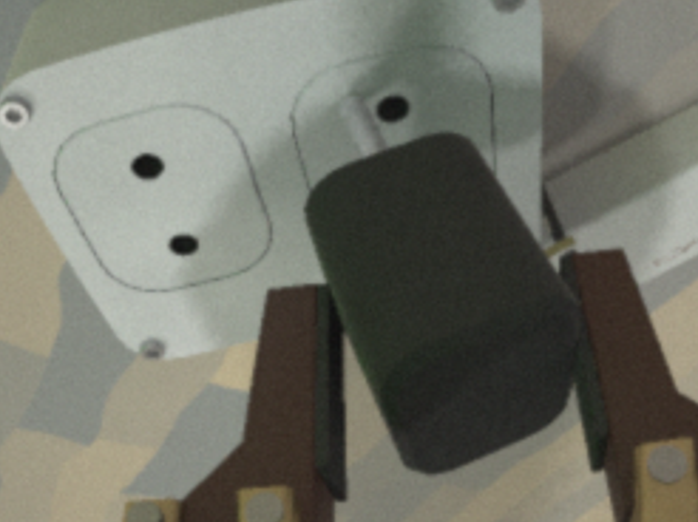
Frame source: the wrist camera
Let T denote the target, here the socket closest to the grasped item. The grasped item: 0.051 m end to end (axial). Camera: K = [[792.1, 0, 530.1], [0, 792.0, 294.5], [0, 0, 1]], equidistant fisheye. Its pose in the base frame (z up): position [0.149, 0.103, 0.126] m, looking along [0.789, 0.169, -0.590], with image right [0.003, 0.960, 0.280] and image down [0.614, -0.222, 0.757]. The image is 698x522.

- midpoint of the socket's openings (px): [399, 153]
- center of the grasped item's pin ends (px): [360, 149]
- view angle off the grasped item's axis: 44.6°
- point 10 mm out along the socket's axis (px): [410, 192]
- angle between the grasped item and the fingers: 19.1°
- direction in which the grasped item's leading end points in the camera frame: [-0.45, -0.74, 0.50]
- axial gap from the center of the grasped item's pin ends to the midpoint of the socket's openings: 1.1 mm
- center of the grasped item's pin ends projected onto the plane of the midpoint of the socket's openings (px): [359, 145]
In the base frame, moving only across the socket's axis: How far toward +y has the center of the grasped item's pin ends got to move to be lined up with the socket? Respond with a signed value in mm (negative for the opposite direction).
+6.4
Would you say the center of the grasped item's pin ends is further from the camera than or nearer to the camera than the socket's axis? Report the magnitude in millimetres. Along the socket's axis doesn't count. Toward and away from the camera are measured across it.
3.8 mm nearer
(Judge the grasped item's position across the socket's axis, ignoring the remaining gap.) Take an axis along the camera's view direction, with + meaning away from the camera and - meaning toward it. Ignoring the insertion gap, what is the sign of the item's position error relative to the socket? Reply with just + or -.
-
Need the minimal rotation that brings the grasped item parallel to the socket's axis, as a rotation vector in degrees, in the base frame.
[10, -3, 0]
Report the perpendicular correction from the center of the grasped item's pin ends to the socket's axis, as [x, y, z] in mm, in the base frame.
[3.6, 6.4, 0.0]
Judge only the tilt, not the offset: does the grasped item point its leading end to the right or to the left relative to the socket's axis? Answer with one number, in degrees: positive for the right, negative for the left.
-10.3
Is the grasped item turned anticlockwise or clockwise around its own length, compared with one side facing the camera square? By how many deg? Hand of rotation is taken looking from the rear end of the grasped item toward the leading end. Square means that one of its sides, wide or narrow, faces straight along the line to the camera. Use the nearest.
10.4° clockwise
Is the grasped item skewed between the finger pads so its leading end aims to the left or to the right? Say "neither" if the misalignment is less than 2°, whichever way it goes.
left
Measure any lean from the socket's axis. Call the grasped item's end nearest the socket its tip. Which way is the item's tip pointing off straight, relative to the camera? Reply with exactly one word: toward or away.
toward
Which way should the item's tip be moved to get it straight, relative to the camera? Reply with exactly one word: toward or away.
away
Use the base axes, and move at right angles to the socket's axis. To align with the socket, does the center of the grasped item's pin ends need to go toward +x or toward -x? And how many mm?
3.6 mm +x
